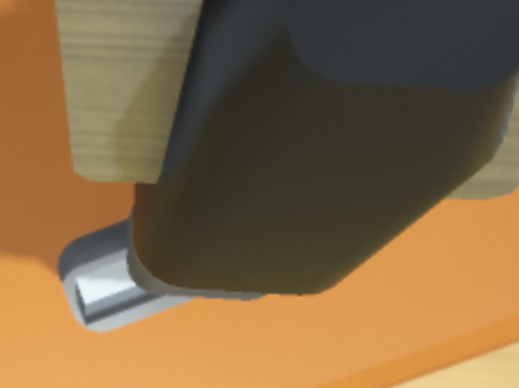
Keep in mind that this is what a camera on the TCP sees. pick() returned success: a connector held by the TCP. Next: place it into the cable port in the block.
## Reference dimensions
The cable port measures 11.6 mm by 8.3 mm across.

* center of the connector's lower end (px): x=203, y=245
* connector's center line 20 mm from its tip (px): x=286, y=138
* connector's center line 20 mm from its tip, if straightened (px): x=235, y=162
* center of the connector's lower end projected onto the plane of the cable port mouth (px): x=190, y=277
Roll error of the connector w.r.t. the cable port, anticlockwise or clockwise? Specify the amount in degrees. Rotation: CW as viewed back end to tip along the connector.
23.0° clockwise
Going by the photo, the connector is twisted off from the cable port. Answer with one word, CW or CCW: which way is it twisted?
CW
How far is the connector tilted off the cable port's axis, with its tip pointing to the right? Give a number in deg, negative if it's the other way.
-8.1
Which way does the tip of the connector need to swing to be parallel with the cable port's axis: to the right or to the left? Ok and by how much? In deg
8.1° right
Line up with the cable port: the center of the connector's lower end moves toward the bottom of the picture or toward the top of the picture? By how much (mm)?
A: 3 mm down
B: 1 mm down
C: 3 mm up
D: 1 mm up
D
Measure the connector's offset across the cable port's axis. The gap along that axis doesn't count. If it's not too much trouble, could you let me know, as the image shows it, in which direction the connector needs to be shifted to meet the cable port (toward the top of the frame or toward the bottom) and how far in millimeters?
Toward the top of the frame, 1 mm
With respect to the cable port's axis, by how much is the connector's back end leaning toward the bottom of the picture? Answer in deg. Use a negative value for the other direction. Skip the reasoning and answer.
-3.9
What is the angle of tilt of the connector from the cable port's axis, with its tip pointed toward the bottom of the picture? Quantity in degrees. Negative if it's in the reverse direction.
+3.9
